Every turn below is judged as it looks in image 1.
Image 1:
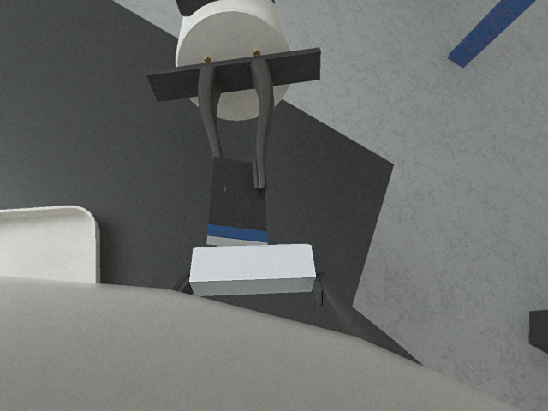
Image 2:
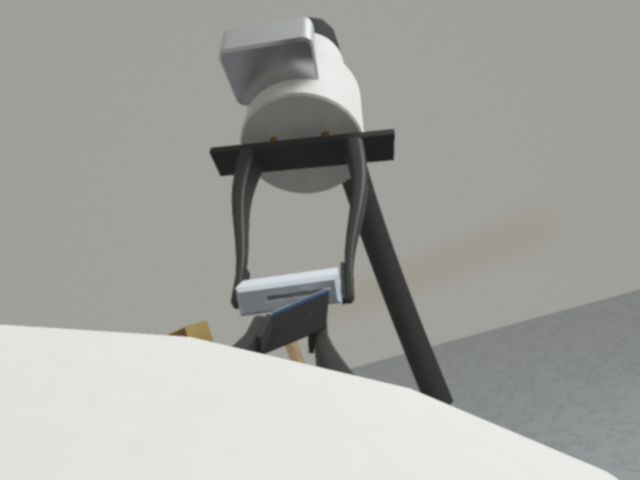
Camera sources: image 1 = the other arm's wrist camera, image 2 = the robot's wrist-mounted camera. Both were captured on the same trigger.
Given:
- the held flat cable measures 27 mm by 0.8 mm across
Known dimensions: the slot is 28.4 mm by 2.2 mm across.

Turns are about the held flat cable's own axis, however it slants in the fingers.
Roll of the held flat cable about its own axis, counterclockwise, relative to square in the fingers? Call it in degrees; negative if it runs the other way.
-23
